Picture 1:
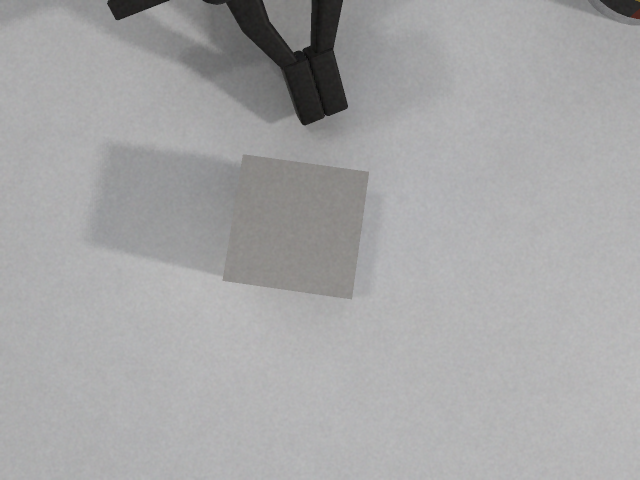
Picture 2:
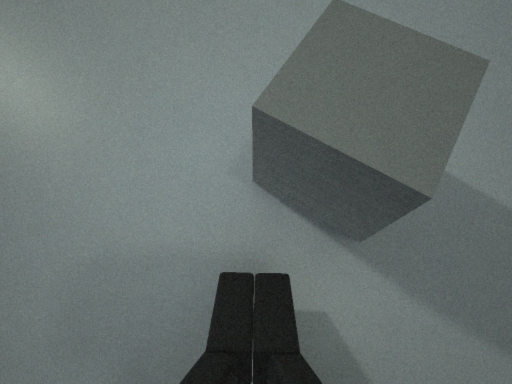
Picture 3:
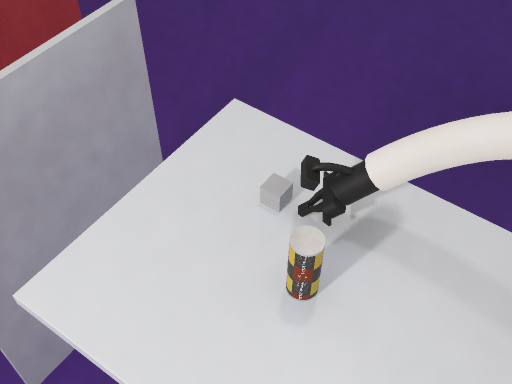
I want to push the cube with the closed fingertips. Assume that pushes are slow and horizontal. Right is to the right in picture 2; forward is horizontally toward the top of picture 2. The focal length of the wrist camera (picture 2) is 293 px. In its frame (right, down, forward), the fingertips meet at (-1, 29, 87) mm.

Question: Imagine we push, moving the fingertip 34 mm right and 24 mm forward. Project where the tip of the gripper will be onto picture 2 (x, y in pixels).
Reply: (356, 213)

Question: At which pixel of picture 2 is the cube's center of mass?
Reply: (348, 132)

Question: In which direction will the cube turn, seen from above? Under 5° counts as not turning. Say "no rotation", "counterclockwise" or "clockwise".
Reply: counterclockwise
